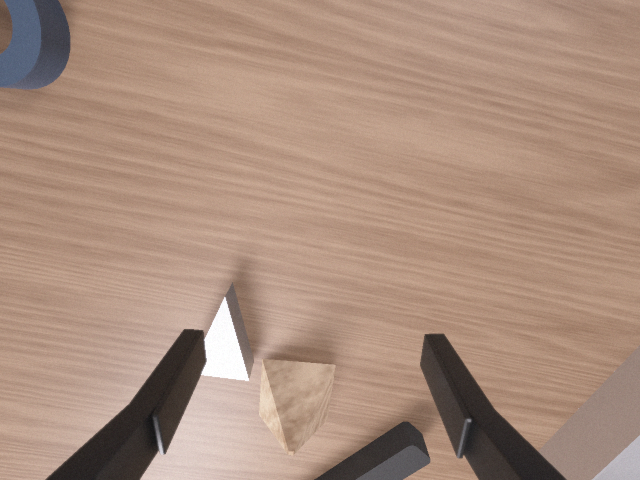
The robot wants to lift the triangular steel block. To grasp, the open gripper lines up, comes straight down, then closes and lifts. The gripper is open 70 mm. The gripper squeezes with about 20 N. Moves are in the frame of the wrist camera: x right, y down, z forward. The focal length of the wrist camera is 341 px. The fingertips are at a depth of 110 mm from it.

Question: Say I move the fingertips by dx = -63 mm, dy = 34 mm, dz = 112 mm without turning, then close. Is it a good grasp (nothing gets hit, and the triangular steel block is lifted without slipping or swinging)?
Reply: Yes

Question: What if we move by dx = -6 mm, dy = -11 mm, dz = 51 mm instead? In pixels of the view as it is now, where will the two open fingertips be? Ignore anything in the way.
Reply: (228, 288) and (376, 290)

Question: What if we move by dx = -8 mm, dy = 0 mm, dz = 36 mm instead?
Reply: (214, 319) and (377, 322)

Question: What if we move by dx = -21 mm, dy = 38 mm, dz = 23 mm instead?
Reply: (171, 423) and (350, 426)
